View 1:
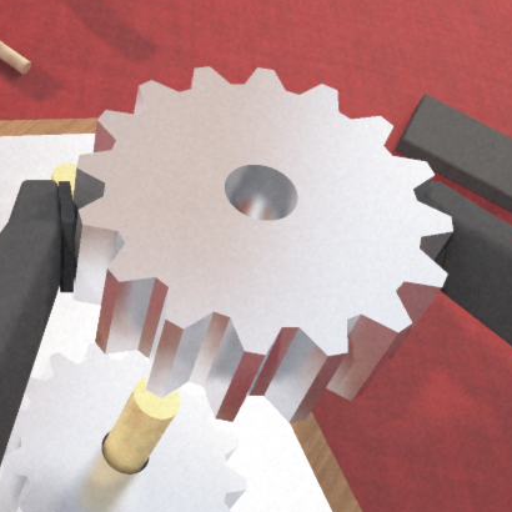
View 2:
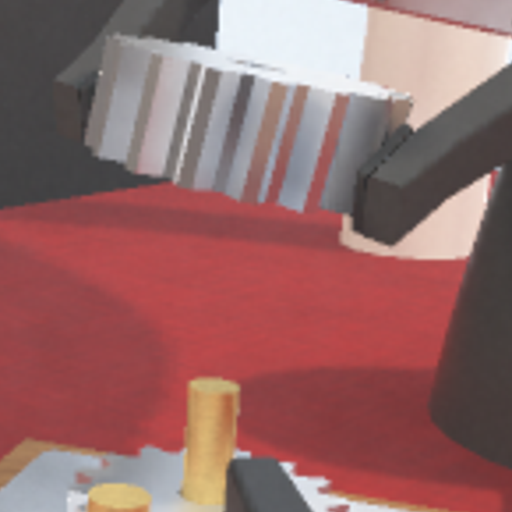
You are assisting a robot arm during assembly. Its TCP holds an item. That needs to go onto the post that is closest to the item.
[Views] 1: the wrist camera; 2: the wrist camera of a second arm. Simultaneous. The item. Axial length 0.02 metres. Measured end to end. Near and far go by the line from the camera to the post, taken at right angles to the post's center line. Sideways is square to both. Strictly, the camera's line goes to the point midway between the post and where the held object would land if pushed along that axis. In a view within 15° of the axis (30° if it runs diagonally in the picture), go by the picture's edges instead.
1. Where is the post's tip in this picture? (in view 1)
(157, 397)
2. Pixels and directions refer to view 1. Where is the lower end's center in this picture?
(233, 268)
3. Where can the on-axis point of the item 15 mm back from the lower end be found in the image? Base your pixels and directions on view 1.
(253, 213)
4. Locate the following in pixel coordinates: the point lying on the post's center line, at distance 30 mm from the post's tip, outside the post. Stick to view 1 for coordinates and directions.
(208, 310)
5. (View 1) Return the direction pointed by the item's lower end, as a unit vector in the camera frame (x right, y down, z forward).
[-0.03, 0.64, 0.77]
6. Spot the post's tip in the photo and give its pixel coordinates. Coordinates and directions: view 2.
(214, 385)
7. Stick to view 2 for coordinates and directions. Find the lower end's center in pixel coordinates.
(229, 173)
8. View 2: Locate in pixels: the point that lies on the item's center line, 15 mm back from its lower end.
(250, 93)
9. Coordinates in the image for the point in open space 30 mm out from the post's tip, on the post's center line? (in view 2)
(224, 235)
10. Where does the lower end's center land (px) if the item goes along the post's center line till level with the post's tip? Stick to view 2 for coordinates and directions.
(214, 385)
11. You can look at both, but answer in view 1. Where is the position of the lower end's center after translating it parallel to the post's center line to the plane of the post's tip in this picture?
(157, 397)
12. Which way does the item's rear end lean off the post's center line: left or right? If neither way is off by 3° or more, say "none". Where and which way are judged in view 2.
Right
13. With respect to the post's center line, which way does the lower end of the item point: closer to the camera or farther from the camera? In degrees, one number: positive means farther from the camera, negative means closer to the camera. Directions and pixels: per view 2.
+1
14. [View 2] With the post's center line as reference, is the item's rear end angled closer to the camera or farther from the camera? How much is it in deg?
1° closer
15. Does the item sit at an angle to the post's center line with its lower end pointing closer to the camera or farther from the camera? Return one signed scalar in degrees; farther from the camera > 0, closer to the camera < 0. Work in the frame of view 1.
+9
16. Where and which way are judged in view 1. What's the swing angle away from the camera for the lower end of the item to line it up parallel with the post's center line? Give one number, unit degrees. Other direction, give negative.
-9
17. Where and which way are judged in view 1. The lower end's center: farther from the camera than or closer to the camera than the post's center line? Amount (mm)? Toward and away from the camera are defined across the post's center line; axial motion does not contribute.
0.0 mm
